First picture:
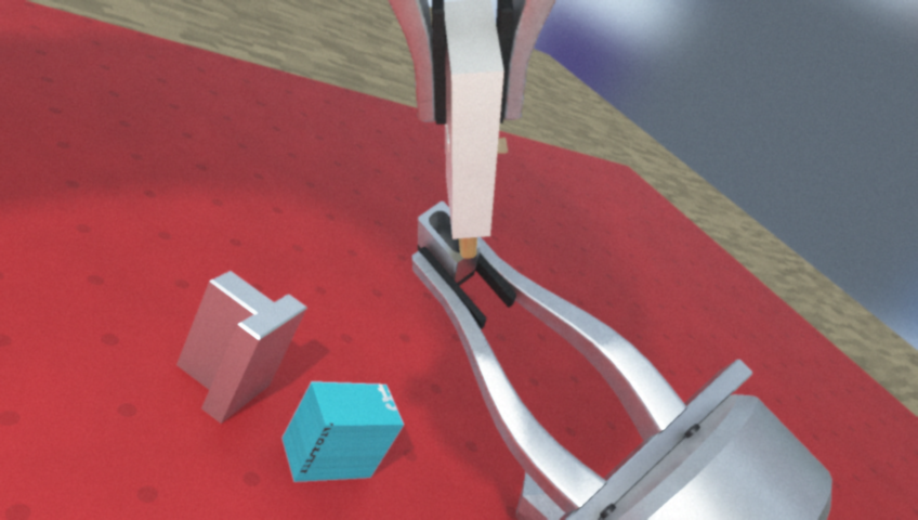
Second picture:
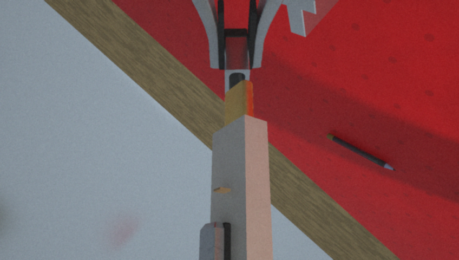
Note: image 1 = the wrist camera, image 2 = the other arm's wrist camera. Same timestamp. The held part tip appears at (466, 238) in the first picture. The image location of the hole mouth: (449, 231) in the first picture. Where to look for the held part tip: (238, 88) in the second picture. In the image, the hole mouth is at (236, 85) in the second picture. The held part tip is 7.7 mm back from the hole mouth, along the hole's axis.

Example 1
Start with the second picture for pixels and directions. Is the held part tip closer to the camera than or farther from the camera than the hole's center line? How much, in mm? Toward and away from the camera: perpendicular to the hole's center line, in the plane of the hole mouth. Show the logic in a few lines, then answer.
The second picture: leading end at (238, 88), hole at (236, 85)
The first picture: leading end at (466, 238), hole at (449, 231)
Let g be the gap along the axis, d the offset away from the second picture's camera, and s the offset to the right in the second picture
s ≈ 0.6 mm
In the second picture it looks 1.3 mm out along the axis: 0.78 g + 0.63 d = 1.3
In the first picture it looks 5.2 mm across the axis (right is positive): -0.75 d - 0.66 s = 5.2
Solving: g = 7.7 mm, d = -7.5 mm
=> 7.5 mm closer
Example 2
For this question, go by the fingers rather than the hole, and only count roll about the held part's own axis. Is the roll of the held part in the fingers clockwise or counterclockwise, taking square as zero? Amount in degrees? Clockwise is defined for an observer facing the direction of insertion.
4° counterclockwise
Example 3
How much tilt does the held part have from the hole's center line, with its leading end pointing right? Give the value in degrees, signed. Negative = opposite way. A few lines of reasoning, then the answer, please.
Leading end at (238, 88)
50 mm back along its center line: (239, 219)
If it were straight, that would be at (244, 214)
The difference has a component of 5.0 px left
At about 3.12 px/mm, that's 5.0 / 3.12 = 1.6 mm
Its back end leans asin(1.6 / 50) = 2° that way, so its leading end points right
=> +2
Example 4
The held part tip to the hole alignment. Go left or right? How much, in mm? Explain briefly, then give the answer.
Leading end at (238, 88), hole at (236, 85)
Gap along the axis ≈ 7.7 mm
Pushed straight in, it lands at (237, 73)
Its miss has a component of 1.4 px right
Scale that way ≈ 2.44 px/mm
Offset = 1.4 / 2.44 = 0.6 mm
=> 0.6 mm left
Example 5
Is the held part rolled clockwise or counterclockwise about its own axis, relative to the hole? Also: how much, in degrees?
34° clockwise
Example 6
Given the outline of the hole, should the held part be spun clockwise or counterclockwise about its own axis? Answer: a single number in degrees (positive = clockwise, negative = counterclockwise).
-34
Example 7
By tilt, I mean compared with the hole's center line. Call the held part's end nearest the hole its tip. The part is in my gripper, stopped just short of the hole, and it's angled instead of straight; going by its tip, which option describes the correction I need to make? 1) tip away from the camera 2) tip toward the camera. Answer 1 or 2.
1
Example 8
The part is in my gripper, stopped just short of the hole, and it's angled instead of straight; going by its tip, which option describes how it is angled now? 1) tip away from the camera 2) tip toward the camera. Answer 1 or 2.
2
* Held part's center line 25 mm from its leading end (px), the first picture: (468, 187)
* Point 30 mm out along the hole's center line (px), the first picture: (455, 181)
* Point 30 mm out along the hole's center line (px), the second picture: (239, 148)
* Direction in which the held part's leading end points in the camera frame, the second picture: [0.00, -0.91, 0.41]
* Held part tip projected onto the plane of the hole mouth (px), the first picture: (464, 249)
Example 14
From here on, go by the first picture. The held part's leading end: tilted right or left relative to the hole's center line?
Right
